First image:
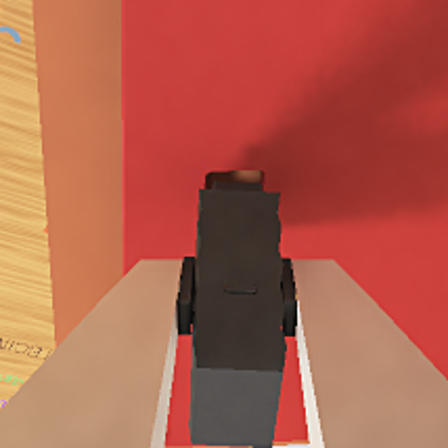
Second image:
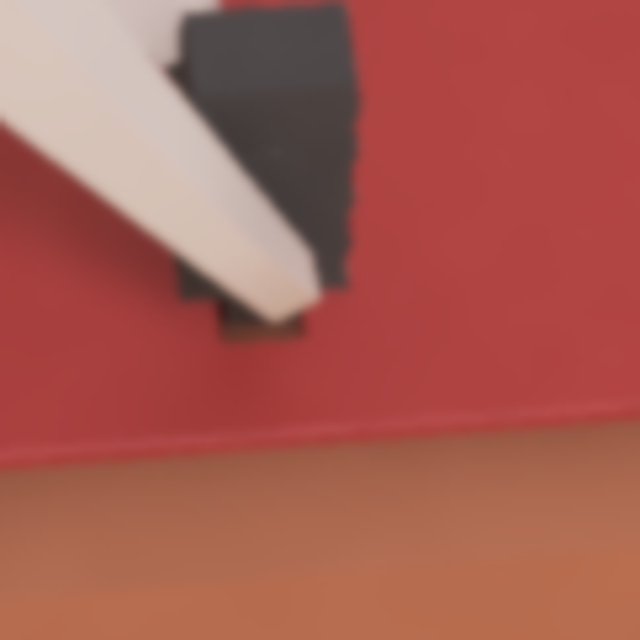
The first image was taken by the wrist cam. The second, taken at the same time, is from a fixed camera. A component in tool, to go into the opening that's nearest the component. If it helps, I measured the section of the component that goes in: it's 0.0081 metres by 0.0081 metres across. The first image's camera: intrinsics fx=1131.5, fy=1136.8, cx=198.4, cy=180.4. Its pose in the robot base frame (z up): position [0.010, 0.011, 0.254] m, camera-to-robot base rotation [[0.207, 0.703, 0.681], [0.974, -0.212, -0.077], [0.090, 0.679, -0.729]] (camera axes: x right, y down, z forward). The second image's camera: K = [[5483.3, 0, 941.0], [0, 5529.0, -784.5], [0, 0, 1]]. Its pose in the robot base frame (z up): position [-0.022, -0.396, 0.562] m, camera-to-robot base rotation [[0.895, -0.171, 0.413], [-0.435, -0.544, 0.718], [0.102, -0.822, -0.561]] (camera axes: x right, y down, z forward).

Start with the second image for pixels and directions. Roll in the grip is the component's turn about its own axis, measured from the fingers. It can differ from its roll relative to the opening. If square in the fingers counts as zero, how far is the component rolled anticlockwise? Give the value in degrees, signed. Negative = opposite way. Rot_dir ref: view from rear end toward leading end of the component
-3.7

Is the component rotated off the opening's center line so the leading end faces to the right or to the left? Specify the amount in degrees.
Left, 0.3°

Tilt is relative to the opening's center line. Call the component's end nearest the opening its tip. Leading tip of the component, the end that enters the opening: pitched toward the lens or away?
Away

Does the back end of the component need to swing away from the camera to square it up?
Yes

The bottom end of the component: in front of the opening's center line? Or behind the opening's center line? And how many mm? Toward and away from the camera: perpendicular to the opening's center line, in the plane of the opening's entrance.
0 mm

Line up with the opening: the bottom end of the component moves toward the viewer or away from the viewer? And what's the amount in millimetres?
0 mm

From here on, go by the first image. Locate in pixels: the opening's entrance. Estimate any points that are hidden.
(233, 192)

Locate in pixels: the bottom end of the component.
(235, 199)

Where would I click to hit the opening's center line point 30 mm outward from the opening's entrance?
(257, 336)

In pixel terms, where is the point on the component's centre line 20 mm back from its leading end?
(235, 292)

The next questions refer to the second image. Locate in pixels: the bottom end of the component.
(257, 295)

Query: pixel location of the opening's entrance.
(260, 309)

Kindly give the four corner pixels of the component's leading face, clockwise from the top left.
(219, 269), (289, 264), (296, 321), (225, 327)

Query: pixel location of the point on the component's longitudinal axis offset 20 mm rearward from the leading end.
(263, 177)

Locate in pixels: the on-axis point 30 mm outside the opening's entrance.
(269, 106)

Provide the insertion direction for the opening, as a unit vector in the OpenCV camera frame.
[-0.10, 0.82, 0.56]

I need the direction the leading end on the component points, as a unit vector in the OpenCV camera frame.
[-0.11, 0.75, 0.65]

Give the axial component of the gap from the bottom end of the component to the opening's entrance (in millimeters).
2 mm

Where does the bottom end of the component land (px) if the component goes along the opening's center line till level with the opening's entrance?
(257, 308)

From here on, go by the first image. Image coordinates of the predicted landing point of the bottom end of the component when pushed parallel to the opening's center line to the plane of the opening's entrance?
(234, 191)
